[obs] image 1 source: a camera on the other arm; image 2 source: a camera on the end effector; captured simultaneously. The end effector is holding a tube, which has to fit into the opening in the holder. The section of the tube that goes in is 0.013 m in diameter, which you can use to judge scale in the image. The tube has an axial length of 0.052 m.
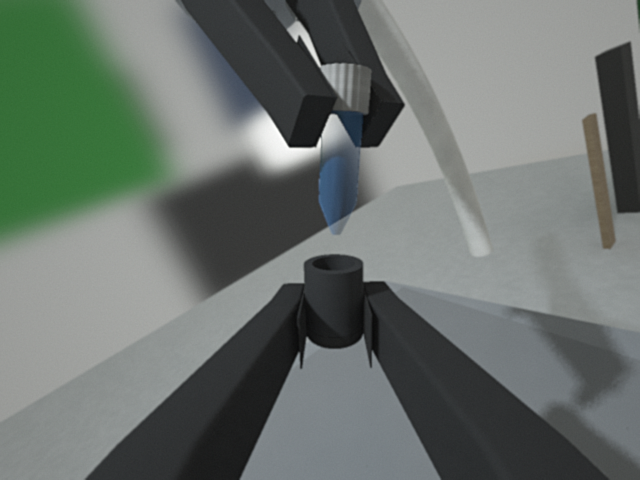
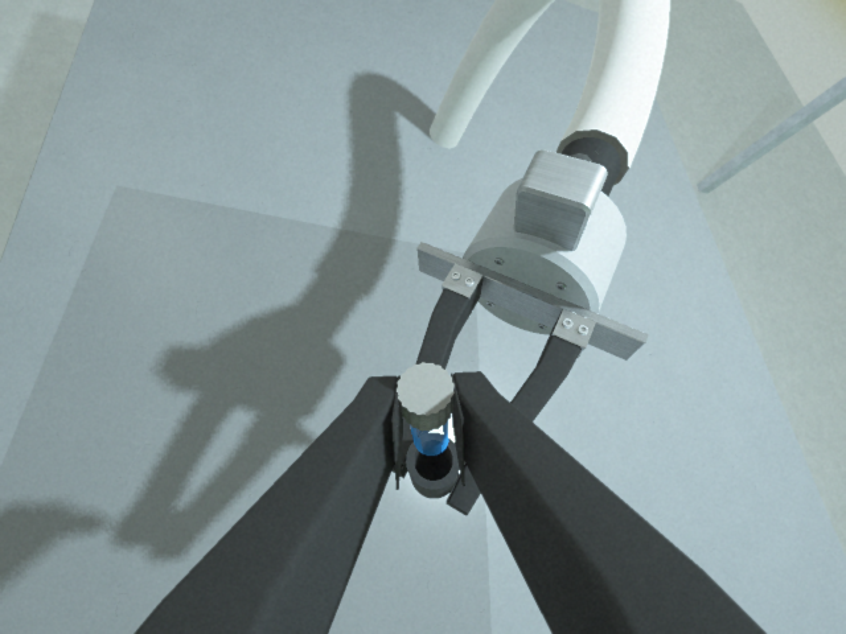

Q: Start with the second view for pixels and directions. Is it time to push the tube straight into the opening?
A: No. Tilt the tube's rear end 4.8° toward the bottom of the picture, pivoting on its leading end. Shift the tube 2.0 mm toward the bottom of the picture. Then push it straight in.

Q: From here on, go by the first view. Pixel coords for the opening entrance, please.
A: (333,263)

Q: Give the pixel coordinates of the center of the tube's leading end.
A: (336,233)

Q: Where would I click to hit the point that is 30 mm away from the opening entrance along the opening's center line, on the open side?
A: (332,181)

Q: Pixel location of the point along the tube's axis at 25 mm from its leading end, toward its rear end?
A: (339,162)

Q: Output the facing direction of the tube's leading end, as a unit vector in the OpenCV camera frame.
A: [-0.04, 0.95, 0.30]

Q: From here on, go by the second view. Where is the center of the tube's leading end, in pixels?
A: (432,448)

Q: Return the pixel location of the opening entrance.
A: (433,459)

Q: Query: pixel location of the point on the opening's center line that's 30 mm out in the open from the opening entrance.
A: (432,441)

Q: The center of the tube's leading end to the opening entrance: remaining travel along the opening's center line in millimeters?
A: 11.6 mm

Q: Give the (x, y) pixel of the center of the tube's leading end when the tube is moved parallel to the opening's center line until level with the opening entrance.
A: (432,454)

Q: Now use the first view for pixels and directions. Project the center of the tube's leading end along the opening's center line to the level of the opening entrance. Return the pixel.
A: (336,264)
